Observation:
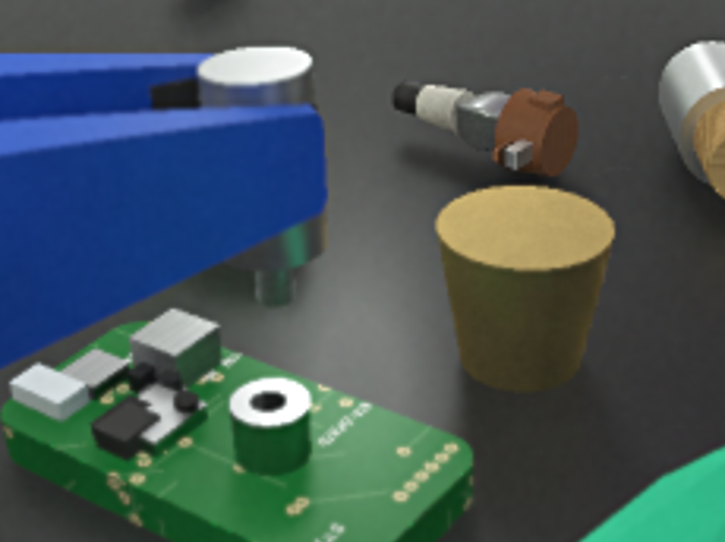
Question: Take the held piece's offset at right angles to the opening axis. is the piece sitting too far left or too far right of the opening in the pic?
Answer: too far right
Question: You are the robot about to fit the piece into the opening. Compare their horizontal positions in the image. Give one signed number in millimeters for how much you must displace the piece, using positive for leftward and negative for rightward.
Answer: +1.9 mm
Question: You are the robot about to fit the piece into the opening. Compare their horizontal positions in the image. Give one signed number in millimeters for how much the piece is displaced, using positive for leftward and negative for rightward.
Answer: -1.9 mm
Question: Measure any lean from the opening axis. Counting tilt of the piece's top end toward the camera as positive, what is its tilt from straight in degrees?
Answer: -2°
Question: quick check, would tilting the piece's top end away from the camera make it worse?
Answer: yes
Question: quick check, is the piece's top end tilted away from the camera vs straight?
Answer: yes
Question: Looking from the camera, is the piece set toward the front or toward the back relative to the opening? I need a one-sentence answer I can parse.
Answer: It is set toward the front.
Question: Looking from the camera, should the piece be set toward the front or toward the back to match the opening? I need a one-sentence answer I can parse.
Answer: It should be set toward the back.
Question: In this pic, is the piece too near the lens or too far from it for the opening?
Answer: Too near
